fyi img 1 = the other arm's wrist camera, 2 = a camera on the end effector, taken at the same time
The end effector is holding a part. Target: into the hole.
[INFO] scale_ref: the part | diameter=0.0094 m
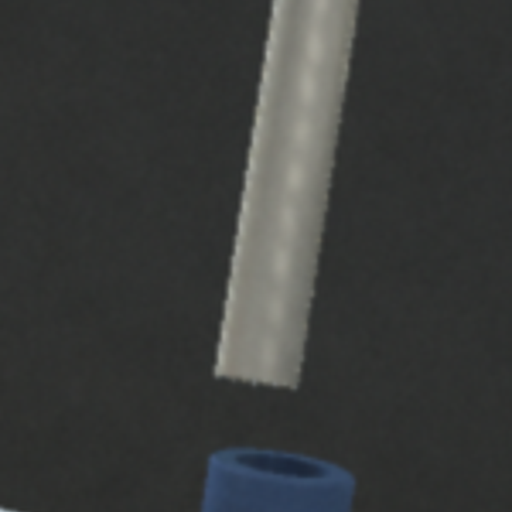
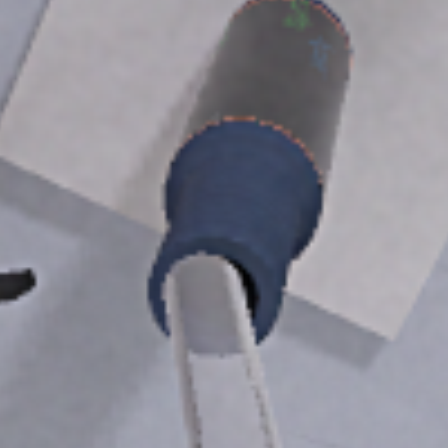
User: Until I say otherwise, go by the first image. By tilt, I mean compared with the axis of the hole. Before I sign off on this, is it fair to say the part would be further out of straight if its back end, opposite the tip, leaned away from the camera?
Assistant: Yes
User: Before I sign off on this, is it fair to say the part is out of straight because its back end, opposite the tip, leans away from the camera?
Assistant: Yes
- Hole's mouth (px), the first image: [282, 465]
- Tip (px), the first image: [256, 381]
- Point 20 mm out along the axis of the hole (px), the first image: [309, 294]
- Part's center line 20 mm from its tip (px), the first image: [283, 211]
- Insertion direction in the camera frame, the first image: [-0.13, 0.98, 0.18]
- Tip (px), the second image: [203, 290]
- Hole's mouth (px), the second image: [214, 296]
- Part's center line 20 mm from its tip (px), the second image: [215, 353]
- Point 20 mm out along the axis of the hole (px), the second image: [195, 360]
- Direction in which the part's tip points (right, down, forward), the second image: [-0.18, -0.45, 0.87]
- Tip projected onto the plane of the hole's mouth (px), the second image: [211, 263]
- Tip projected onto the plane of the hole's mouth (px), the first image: [244, 459]
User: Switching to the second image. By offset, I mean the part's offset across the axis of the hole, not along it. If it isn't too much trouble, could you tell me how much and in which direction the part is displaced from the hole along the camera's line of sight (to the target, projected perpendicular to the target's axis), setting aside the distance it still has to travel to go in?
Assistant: 4.2 mm toward the camera
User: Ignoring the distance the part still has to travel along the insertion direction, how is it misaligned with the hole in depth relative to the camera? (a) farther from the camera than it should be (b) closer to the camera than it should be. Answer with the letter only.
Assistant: b
